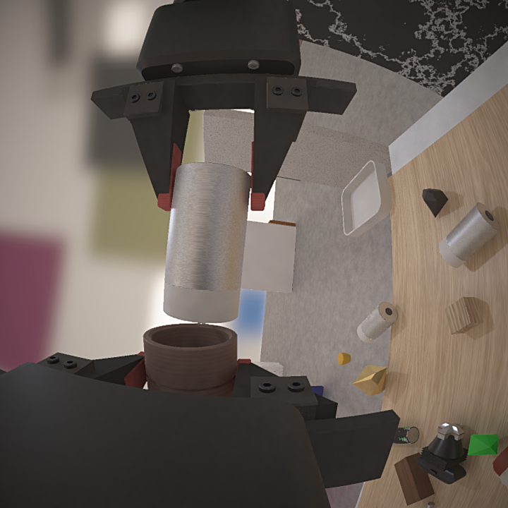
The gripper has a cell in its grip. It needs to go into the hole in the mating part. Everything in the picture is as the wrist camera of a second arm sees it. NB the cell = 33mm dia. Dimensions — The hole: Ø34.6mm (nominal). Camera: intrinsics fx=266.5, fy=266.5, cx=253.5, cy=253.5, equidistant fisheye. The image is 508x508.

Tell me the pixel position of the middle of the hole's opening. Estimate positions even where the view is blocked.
(190, 333)
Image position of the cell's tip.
(200, 312)
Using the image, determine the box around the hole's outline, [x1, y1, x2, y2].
[151, 324, 229, 346]
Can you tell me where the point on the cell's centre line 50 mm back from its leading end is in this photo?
(211, 198)
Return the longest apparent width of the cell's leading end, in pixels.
75 px
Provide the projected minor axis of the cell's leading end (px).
19 px
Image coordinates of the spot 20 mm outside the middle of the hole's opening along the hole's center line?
(189, 288)
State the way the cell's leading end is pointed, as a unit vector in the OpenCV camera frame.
[-0.10, 0.99, 0.02]
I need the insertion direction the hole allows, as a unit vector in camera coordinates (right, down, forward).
[-0.02, 1.00, -0.02]
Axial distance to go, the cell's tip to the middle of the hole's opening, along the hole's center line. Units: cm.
0.94 cm
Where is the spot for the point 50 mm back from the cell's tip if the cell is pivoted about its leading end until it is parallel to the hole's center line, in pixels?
(202, 198)
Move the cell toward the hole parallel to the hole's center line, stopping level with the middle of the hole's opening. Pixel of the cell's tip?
(200, 333)
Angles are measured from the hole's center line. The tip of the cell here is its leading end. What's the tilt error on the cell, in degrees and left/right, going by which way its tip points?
4° left
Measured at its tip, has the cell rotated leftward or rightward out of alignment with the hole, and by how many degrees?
Leftward, 4°
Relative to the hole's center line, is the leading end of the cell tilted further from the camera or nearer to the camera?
further
